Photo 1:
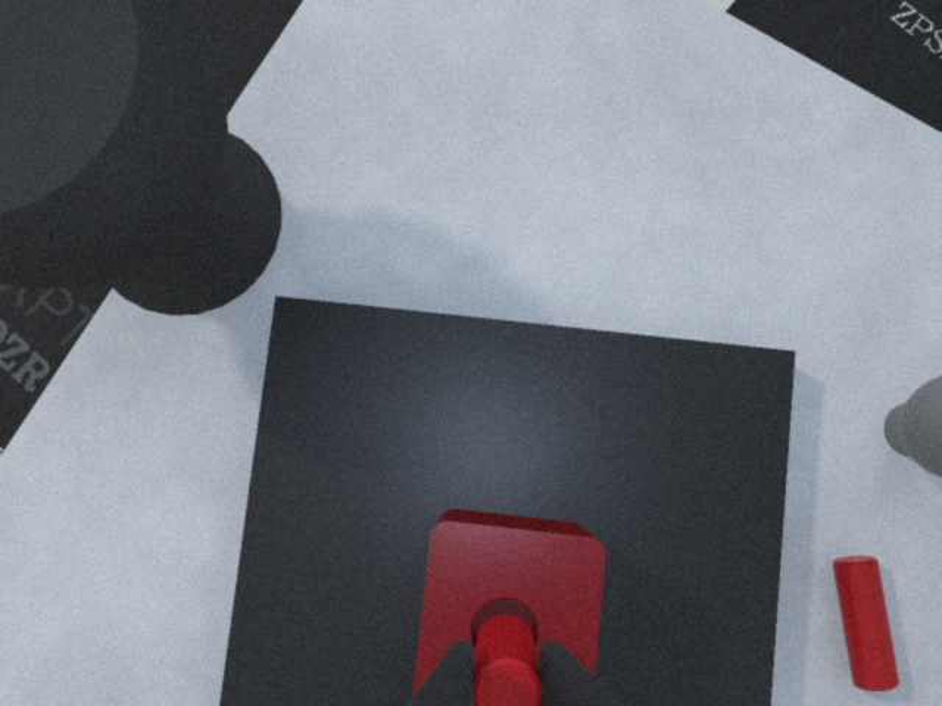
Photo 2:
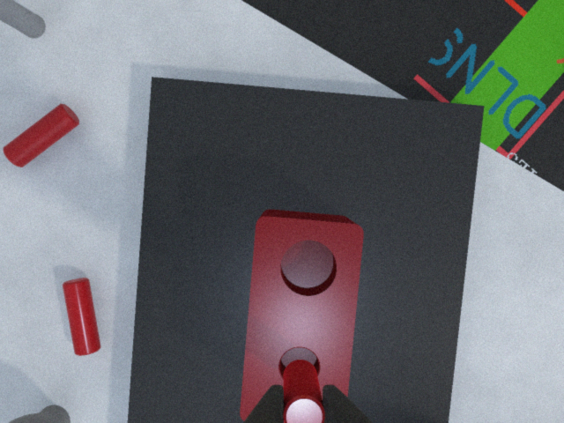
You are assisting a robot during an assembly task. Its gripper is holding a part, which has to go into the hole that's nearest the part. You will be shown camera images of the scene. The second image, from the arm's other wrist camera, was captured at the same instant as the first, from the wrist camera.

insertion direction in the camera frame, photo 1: [0.02, 0.11, 0.99]
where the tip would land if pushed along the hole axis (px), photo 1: (504, 634)
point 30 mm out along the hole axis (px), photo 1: (507, 663)
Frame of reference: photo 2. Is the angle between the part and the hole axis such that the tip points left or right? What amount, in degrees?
left, 1°
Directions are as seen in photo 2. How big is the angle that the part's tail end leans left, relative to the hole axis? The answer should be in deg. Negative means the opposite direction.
-1
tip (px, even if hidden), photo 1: (505, 642)
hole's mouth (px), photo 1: (504, 633)
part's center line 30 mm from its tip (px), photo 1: (506, 682)
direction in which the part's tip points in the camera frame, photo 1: [0.03, 0.07, 1.00]
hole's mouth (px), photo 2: (299, 367)
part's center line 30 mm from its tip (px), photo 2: (303, 406)
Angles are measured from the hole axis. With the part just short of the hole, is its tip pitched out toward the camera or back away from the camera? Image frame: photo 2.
Back away from the camera
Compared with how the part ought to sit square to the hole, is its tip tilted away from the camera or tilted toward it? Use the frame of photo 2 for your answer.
Away from the camera
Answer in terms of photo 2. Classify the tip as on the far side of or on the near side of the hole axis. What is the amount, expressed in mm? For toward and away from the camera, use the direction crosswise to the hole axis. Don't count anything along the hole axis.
near side, 0.2 mm
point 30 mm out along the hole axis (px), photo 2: (301, 398)
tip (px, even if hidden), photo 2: (300, 375)
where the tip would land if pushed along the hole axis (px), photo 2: (299, 366)
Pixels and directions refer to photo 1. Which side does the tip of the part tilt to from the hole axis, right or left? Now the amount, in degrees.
right, 1°
